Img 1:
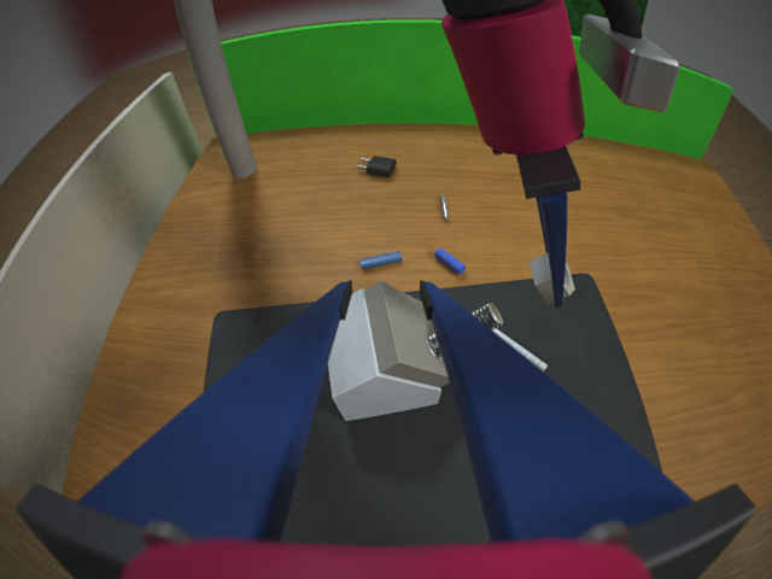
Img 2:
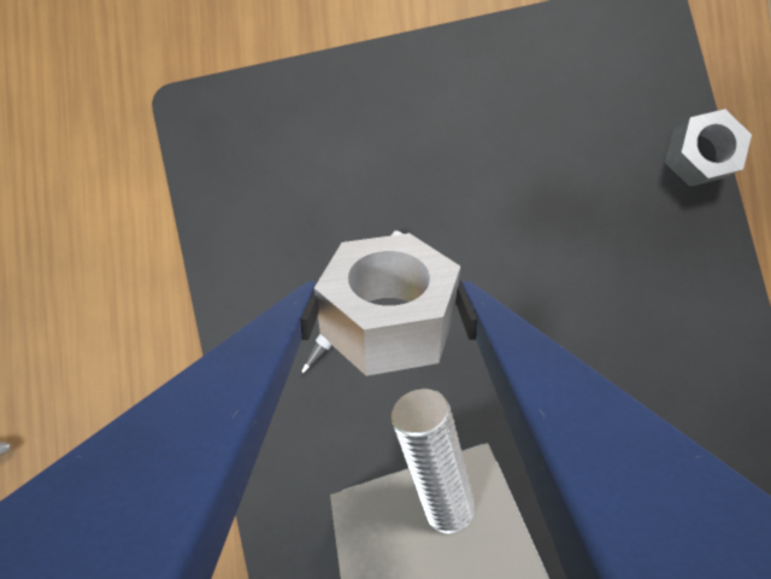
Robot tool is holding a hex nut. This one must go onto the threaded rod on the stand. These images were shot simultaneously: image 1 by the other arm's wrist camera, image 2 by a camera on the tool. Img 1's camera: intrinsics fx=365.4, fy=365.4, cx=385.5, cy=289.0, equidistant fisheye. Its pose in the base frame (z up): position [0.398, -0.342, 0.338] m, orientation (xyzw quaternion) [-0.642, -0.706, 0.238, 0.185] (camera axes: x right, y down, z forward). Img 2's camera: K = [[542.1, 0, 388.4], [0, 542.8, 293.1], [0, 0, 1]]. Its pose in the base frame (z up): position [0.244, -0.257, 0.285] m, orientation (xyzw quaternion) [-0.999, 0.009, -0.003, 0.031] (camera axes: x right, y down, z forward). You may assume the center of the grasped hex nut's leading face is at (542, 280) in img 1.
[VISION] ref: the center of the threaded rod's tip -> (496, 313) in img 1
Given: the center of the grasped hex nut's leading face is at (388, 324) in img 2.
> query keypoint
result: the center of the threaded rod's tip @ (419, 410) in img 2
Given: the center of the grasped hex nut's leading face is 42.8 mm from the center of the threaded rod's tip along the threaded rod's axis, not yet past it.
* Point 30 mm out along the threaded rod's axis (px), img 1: (530, 293)
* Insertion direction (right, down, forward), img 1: [-0.73, 0.50, 0.46]
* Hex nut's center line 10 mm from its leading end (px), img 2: (388, 297)
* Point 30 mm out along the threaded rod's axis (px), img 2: (399, 343)
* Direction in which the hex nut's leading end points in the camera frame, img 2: [0.00, 0.72, 0.69]
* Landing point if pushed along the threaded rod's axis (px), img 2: (420, 425)
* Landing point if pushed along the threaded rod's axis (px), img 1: (492, 309)
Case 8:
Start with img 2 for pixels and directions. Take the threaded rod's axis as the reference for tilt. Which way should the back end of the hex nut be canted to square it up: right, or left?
It should be canted left.
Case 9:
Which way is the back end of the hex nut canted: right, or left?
It's canted right.
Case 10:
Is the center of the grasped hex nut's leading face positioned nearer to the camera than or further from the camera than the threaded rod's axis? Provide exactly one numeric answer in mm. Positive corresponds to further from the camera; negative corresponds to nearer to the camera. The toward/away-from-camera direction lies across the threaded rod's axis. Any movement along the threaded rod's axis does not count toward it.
-6.1
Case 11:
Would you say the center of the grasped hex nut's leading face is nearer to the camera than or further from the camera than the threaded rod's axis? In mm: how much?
6.1 mm nearer
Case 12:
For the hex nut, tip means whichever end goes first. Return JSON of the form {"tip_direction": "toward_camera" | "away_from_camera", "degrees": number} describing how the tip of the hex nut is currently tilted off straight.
{"tip_direction": "away_from_camera", "degrees": 9}
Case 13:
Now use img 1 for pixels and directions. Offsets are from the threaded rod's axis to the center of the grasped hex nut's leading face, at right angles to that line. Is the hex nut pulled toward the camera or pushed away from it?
pulled
